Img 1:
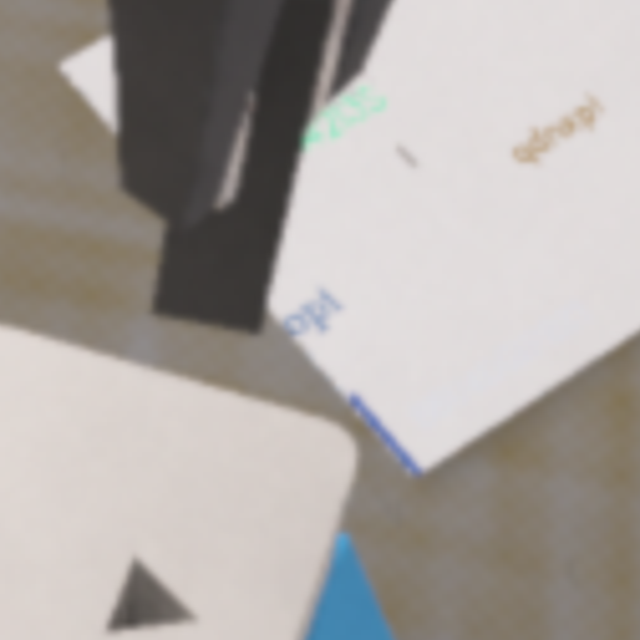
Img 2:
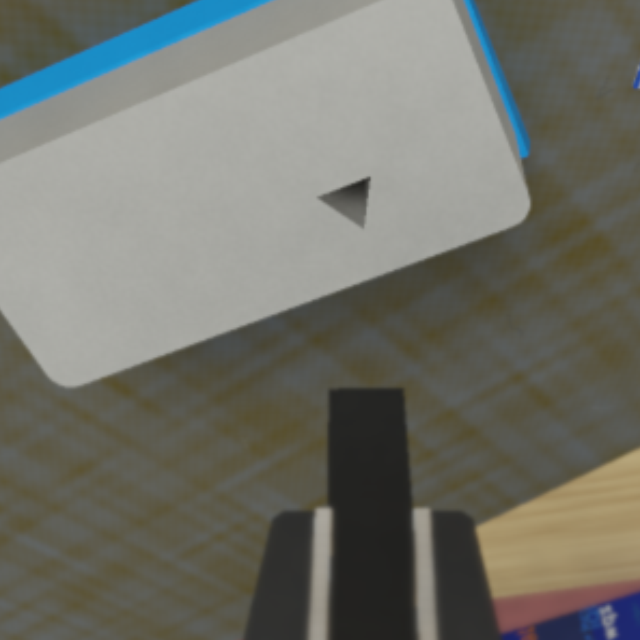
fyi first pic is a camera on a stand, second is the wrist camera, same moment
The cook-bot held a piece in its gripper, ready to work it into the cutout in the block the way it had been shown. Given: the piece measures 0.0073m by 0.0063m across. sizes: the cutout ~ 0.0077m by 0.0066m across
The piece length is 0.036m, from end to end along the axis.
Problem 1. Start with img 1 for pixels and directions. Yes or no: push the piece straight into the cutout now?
No. Turn the piece 23° counterclockwise, as seen from its back end. Move the piece 1.5 mm left and 2.2 mm towards the camera. Then guide it straight in.

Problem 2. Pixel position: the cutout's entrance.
(146, 602)

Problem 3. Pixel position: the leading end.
(211, 300)

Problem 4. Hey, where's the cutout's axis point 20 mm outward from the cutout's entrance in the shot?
(161, 488)

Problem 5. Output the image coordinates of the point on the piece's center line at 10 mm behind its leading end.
(227, 217)

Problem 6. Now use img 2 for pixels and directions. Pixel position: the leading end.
(366, 405)

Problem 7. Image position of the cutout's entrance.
(350, 201)

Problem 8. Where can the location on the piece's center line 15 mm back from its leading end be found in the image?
(369, 508)

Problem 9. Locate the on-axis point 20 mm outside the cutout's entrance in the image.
(345, 280)

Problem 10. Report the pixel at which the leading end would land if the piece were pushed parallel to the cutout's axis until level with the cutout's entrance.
(371, 201)

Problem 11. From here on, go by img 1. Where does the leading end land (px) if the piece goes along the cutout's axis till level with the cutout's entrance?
(168, 581)

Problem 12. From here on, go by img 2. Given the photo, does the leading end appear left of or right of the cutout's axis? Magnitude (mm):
2.7 mm right

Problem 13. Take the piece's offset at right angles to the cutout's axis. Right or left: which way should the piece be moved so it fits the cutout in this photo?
left
